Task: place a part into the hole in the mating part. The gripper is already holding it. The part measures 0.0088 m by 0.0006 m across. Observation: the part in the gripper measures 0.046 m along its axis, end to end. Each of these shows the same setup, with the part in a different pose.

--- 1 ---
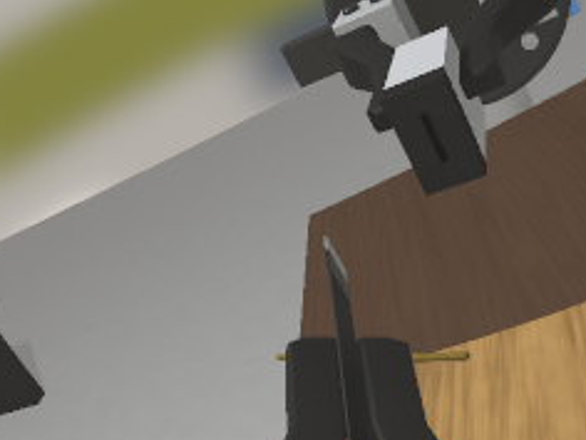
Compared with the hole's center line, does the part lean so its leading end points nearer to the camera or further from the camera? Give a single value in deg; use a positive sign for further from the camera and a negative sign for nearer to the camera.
3.3
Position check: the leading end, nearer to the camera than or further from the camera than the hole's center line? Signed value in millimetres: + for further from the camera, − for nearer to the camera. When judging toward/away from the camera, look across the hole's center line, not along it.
26.3
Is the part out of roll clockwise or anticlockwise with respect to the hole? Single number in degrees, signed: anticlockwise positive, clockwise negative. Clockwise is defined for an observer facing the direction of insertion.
-2.2
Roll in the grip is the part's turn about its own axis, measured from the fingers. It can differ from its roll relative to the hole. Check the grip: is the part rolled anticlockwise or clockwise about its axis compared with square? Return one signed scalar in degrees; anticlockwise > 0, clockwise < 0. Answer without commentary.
29.6
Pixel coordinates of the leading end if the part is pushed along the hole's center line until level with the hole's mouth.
[337, 245]
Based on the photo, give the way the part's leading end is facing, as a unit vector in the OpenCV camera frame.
[0.01, -0.37, 0.93]

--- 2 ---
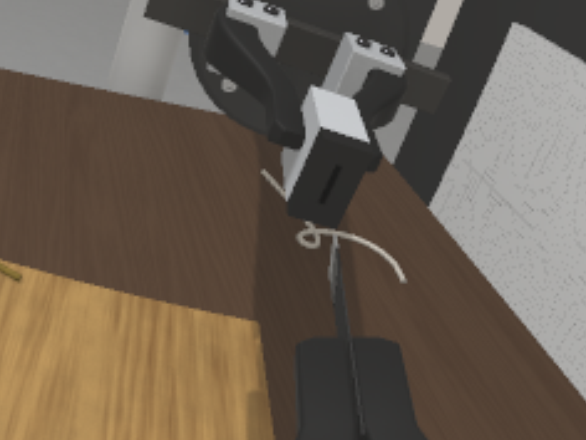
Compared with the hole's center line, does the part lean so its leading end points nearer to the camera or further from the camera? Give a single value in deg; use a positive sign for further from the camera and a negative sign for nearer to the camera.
1.1
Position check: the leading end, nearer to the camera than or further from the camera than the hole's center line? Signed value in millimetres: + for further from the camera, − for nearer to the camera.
2.9
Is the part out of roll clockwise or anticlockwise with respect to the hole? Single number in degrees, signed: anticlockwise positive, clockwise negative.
17.5
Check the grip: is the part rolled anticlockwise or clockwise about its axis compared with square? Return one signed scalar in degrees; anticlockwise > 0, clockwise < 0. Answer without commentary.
0.0
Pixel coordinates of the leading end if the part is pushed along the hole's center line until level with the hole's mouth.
[322, 199]
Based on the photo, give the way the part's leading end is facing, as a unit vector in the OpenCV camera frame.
[0.01, -0.37, 0.93]

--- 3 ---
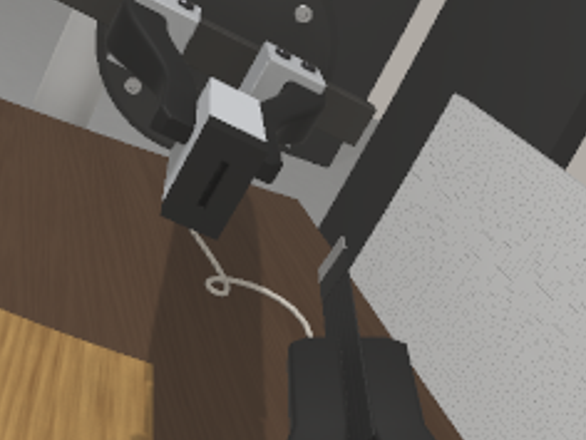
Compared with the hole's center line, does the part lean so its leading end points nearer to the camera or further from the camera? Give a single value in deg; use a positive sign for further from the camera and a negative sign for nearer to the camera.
-3.2
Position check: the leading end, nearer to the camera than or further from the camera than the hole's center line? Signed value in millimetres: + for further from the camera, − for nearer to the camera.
17.4
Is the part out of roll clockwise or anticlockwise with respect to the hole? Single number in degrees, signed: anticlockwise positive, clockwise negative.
2.4
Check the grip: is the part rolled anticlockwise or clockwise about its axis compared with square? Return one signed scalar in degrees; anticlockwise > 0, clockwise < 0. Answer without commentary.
-23.6
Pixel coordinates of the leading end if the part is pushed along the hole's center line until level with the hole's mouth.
[330, 251]
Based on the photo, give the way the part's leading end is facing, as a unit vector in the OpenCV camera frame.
[0.01, -0.37, 0.93]
